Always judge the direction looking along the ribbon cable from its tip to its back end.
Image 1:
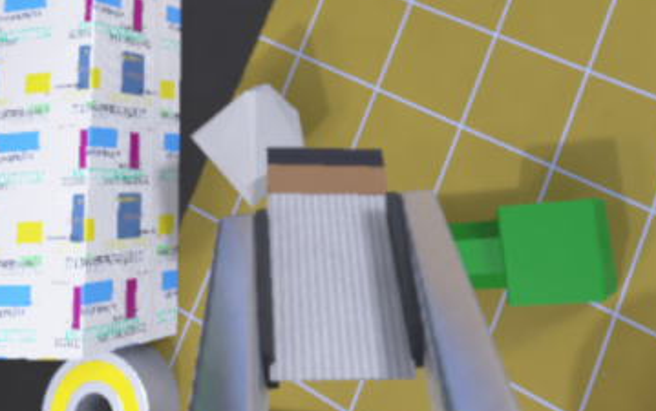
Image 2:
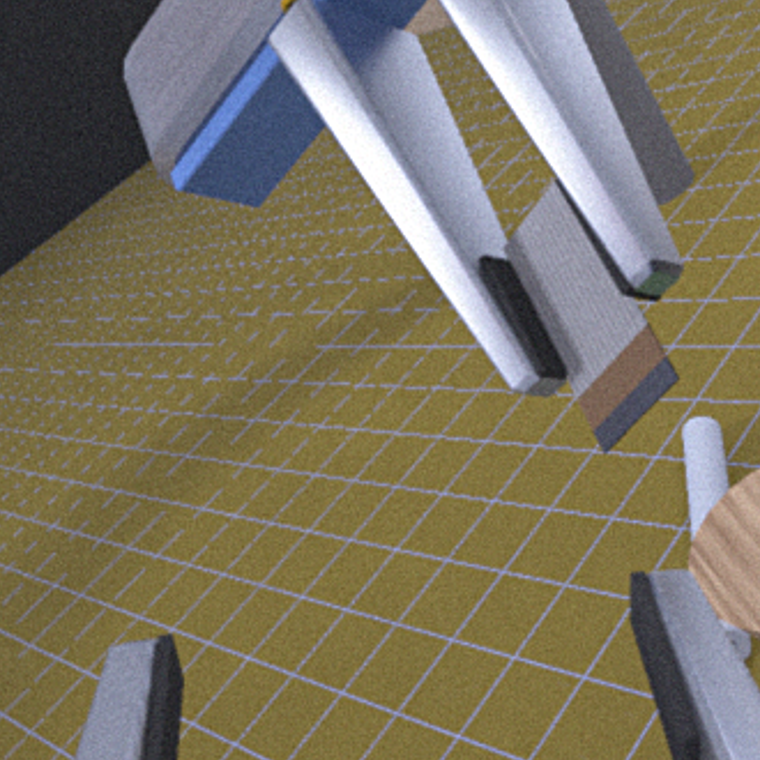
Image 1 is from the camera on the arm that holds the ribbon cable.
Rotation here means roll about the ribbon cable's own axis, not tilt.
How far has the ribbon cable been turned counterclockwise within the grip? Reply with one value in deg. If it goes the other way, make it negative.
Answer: 11
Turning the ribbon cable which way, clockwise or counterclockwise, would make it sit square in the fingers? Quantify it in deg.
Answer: clockwise, 11 degrees
